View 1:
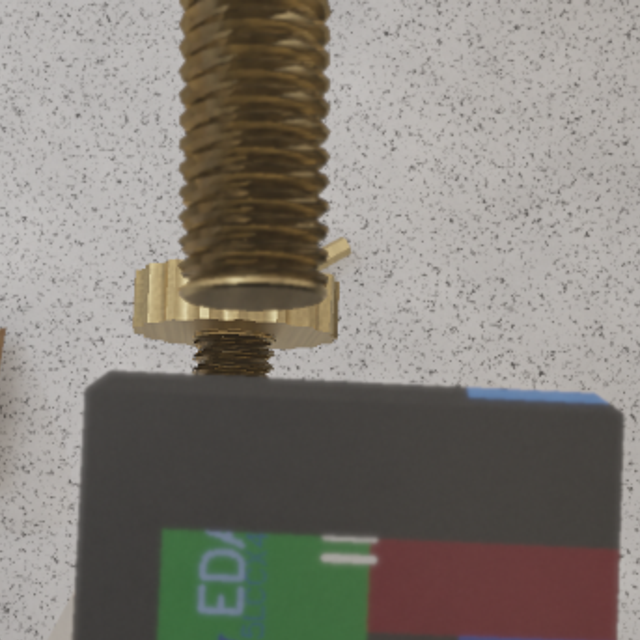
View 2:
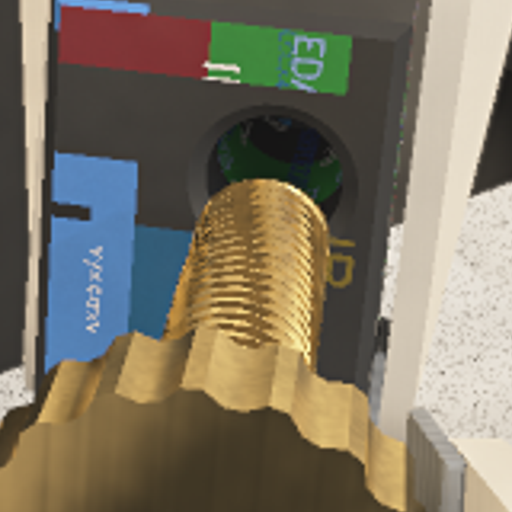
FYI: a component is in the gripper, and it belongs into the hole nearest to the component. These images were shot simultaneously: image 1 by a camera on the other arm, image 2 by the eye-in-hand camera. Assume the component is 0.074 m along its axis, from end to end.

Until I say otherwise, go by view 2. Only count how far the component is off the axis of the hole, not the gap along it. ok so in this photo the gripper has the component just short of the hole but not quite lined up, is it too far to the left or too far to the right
too far to the right

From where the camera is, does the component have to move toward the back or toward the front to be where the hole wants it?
front

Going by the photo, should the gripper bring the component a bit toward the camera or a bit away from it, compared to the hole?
A bit toward the camera, 2.4 mm.

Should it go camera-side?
Yes.

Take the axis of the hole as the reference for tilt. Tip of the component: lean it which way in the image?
Right
